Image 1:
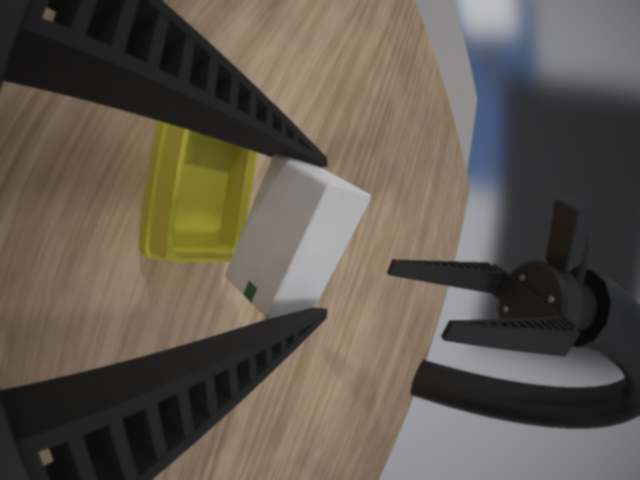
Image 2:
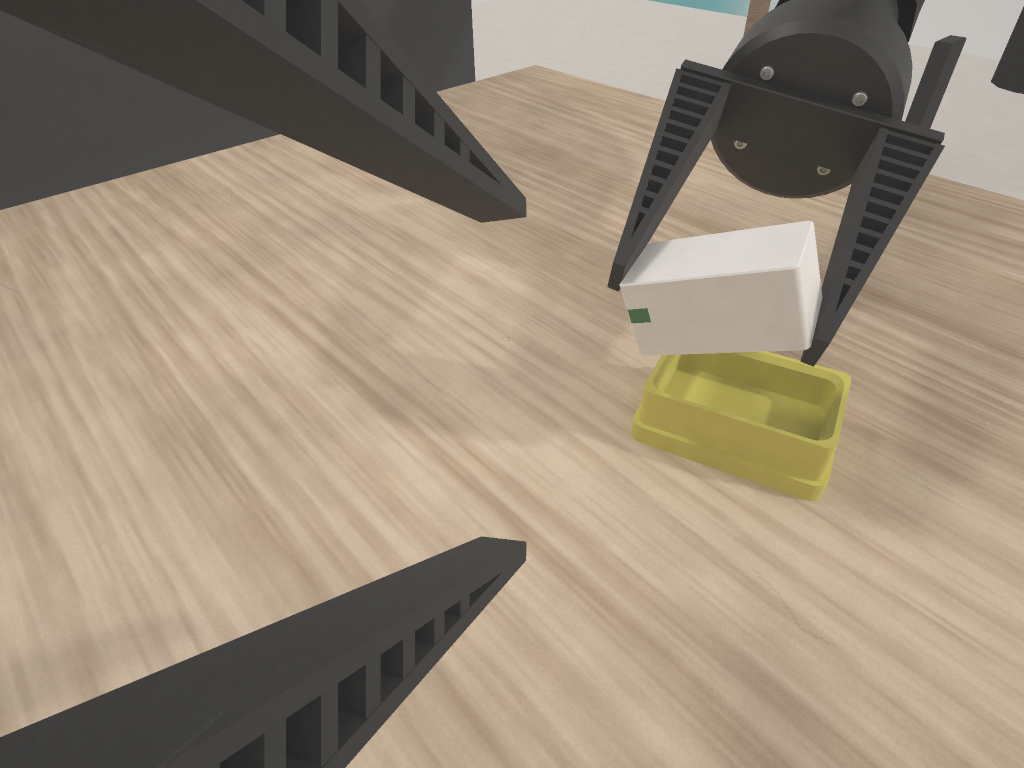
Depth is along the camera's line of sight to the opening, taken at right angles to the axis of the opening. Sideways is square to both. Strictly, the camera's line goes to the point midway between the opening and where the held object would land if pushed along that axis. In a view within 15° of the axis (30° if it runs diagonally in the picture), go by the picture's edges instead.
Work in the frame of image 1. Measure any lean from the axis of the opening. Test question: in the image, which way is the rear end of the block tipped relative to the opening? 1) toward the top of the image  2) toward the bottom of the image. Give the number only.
2

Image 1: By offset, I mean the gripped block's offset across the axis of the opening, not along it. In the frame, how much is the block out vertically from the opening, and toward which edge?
9.5 mm, toward the bottom edge

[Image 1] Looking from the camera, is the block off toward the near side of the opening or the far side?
Far side

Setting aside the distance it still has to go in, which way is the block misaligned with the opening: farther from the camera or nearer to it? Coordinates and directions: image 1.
Farther
